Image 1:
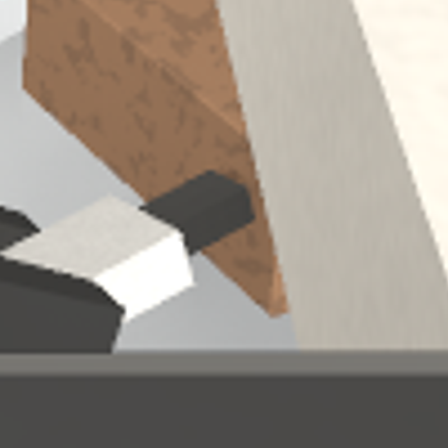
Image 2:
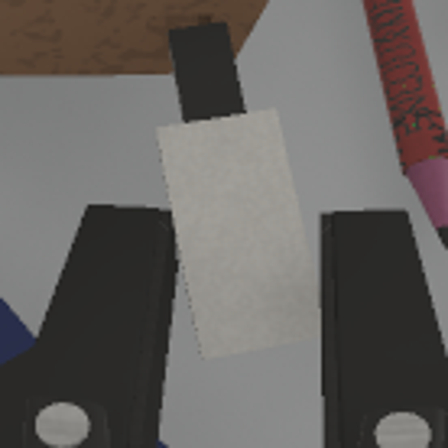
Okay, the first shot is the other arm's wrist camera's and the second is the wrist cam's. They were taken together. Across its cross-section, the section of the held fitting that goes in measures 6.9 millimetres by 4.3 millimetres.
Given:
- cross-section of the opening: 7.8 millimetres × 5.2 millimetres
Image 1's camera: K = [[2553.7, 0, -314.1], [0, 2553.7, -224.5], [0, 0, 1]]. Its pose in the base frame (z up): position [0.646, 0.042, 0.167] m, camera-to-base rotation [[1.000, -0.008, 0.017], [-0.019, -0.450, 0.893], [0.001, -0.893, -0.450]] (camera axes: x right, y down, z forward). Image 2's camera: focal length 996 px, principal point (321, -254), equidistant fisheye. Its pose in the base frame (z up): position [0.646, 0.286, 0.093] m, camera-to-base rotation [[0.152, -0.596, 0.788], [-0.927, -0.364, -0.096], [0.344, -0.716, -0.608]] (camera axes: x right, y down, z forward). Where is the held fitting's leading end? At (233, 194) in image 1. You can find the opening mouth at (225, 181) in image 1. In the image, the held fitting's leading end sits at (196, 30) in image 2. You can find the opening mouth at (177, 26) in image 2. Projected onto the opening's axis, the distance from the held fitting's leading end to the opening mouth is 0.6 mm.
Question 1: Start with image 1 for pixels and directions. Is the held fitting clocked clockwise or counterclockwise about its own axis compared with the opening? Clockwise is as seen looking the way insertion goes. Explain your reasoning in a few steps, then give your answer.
Across its tip, its midline runs from (229, 177) to (237, 210)
Matched to the opening, that would run from (232, 179) to (234, 208)
So it's rolled about 16° counterclockwise
Answer: counterclockwise
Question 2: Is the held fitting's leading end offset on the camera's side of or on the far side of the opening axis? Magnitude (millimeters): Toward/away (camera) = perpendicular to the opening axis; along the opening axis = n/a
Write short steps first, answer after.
Image 1: tip at (233, 194), opening at (225, 181)
Image 2: tip at (196, 30), opening at (177, 26)
Let g be the gap along the axis, d the offset away from image 1's camera, and s the offset downward in image 1
s ≈ 1.6 mm
In image 1 it looks -0.4 mm out along the axis: 0.84 g + 0.54 d = -0.4
In image 2 it looks 2.2 mm across the axis (right is positive): -0.92 d + 0.39 s = 2.2
Solving: g = 0.6 mm, d = -1.7 mm
Answer: camera's side, 1.7 mm
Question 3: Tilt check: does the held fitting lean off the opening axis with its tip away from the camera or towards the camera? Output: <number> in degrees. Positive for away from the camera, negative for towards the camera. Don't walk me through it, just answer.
-5
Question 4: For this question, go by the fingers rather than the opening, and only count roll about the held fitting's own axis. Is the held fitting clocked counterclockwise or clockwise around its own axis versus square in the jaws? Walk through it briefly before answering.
Across its tip, its midline runs from (229, 177) to (237, 210)
Square in the fingers, that would run from (228, 176) to (239, 211)
So it's rolled about 6° clockwise
Answer: clockwise
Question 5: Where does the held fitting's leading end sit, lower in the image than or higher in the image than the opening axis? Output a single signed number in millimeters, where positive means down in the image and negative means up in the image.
1.6
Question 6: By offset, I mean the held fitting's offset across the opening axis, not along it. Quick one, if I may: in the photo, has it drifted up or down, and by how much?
Down, 1.6 mm
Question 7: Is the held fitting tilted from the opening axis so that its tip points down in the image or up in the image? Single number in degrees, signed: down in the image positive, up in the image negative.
-9
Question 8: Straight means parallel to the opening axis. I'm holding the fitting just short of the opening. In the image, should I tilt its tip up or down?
Down
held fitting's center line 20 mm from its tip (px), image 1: (89, 271)
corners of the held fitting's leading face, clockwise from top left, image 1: (210, 168), (248, 186), (256, 219), (219, 201)
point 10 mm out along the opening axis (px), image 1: (152, 205)
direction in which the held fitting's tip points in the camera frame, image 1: [0.86, -0.37, 0.34]
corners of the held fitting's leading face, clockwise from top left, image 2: (167, 29), (226, 20), (225, 31), (167, 40)
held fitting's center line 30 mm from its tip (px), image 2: (249, 282)
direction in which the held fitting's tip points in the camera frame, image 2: [-0.23, -0.81, 0.54]
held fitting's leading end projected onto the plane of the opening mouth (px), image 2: (195, 26)
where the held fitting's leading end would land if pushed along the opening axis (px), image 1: (238, 192)
